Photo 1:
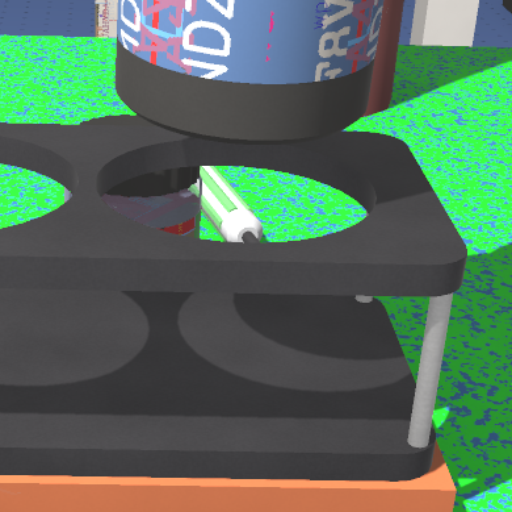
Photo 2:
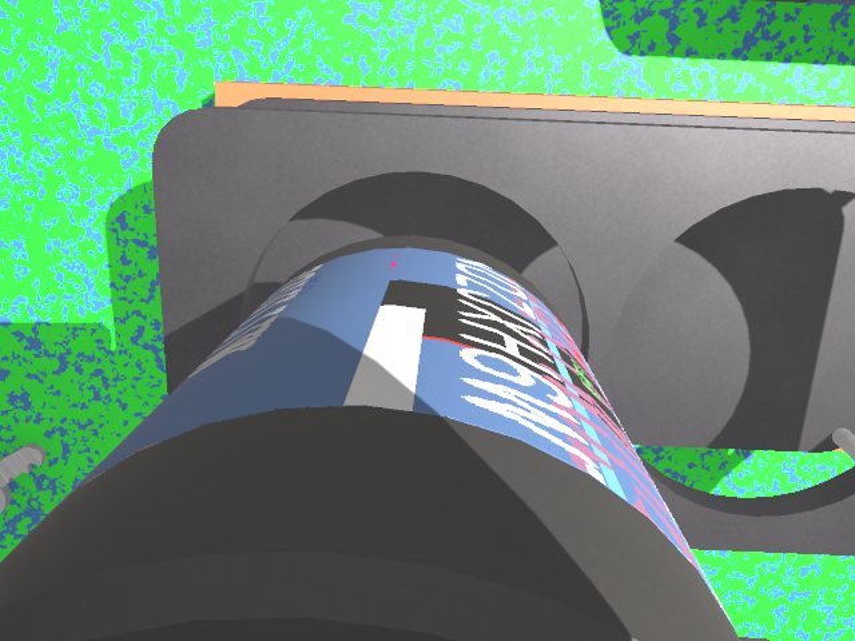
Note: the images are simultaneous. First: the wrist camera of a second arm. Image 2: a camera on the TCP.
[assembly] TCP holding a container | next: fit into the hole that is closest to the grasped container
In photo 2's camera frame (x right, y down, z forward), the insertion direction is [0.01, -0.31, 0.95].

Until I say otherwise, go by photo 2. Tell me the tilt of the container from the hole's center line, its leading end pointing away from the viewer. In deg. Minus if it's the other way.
3
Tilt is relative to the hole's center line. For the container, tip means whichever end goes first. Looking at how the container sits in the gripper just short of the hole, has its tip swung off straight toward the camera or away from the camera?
Its tip has swung 3° away from the camera.
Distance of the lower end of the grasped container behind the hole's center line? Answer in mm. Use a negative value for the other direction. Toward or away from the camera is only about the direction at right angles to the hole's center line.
4
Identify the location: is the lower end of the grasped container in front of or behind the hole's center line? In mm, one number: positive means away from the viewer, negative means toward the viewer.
4
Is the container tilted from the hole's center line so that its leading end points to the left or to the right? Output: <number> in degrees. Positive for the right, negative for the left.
1
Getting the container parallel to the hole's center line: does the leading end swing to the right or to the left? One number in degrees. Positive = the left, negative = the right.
1
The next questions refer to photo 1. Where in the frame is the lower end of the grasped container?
[240, 98]
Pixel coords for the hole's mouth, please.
[235, 185]
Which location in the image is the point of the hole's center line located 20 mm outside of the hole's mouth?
[240, 109]
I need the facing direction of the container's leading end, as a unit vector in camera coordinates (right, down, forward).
[-0.05, 0.85, 0.53]
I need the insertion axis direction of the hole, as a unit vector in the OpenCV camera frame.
[-0.03, 0.87, 0.48]
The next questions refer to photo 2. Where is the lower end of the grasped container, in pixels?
[408, 408]
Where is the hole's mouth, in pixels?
[413, 348]
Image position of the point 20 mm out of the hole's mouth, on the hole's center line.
[410, 386]
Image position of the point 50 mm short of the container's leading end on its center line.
[386, 561]
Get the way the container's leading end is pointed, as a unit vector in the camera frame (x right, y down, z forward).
[0.03, -0.26, 0.97]
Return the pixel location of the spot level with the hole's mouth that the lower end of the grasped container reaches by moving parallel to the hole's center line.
[412, 364]
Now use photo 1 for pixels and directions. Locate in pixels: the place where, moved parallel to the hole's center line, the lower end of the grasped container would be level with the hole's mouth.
[234, 180]
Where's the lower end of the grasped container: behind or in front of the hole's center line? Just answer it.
behind
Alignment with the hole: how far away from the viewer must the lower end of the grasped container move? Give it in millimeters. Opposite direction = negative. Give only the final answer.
-4
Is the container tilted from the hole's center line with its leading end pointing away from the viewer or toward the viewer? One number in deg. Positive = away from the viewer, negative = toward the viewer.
3
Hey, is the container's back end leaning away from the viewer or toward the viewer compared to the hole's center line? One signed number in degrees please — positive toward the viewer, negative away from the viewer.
3
